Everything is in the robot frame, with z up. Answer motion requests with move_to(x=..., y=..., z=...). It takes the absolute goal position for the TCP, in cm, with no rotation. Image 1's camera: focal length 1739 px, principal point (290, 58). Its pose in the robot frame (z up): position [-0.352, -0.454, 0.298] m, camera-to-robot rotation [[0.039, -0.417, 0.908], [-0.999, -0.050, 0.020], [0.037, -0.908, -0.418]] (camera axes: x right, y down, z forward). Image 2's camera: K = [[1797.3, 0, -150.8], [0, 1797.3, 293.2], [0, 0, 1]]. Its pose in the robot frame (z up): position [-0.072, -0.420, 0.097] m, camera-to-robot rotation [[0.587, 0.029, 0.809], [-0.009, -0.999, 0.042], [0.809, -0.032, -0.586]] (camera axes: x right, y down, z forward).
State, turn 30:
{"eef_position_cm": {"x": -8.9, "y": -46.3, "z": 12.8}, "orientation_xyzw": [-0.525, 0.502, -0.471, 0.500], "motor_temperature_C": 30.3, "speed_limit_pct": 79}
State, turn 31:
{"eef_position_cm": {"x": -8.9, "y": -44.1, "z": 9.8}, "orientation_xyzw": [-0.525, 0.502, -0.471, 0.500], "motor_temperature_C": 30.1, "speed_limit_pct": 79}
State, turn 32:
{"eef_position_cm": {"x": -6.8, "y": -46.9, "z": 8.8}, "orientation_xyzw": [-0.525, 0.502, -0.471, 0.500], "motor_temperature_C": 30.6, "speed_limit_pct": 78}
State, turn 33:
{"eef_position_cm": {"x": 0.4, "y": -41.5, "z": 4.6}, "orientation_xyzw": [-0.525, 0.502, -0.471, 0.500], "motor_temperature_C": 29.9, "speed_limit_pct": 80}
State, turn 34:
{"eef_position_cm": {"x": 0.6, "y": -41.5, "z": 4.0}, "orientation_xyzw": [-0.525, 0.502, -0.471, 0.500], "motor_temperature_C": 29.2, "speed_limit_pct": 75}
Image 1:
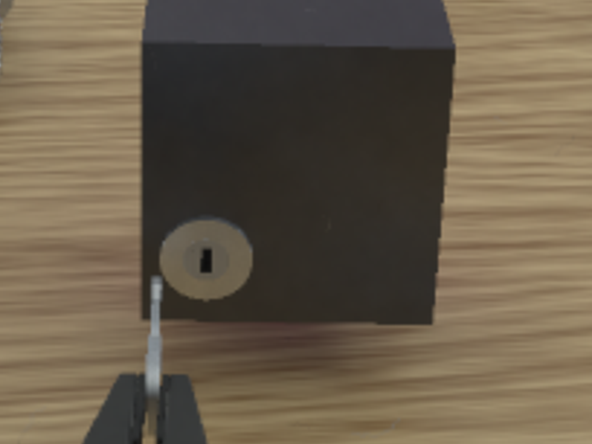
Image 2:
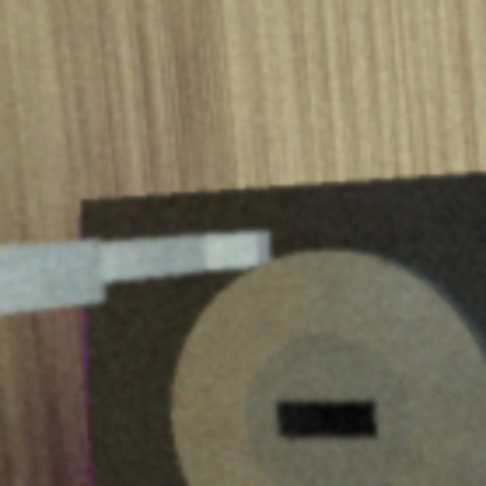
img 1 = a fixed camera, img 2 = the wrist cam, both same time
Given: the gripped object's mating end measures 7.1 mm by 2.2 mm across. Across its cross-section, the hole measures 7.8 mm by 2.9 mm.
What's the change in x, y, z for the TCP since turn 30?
{"x": 9.5, "y": 4.8, "z": -8.8}
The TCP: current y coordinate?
-41.5 cm
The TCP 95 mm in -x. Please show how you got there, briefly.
Now at {"x": 0.6, "y": -41.5, "z": 4.0}
Move by {"x": -9.5, "y": 0.0, "z": 0.0}
x: 0.6 - 9.5 = -8.9
y: -41.5 + 0.0 = -41.5
z: 4.0 + 0.0 = 4.0
So: move_to(x=-8.9, y=-41.5, z=4.0)
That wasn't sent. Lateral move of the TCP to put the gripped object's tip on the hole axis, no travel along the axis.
move_to(x=0.7, y=-42.8, z=4.1)
